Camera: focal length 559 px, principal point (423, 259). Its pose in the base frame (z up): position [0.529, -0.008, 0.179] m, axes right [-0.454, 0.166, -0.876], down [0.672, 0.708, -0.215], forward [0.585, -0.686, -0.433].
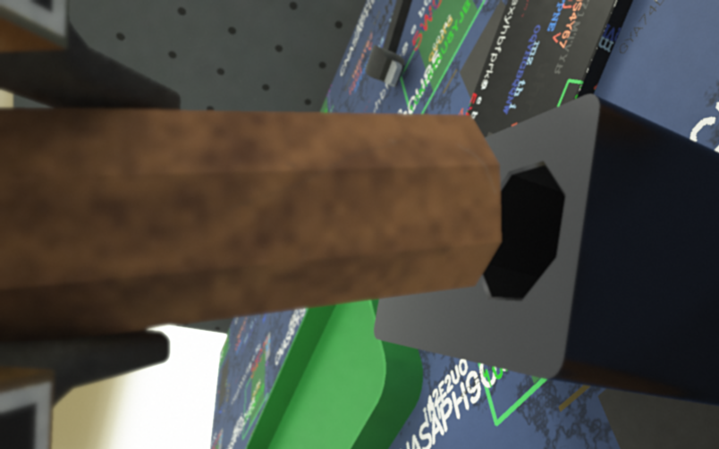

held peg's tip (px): (456, 201)
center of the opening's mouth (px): (515, 232)
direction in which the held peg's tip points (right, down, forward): [0.90, -0.09, 0.42]
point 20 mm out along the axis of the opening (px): (430, 207)
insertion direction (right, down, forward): [0.88, 0.21, 0.43]
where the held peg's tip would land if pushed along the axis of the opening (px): (558, 232)
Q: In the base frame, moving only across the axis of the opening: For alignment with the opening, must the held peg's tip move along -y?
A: yes
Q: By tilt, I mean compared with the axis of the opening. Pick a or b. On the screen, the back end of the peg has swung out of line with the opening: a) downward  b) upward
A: a
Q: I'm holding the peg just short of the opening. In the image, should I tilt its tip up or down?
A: Down
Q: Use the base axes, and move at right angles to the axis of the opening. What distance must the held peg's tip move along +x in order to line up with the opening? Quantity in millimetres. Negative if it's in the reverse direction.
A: 9.4
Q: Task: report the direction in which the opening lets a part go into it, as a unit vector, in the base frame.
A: [0.00, 0.00, -1.00]
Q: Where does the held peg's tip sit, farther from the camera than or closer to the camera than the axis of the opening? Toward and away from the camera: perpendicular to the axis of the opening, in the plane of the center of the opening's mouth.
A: closer
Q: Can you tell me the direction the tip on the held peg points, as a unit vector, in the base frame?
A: [-0.23, -0.20, -0.95]
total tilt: 18°
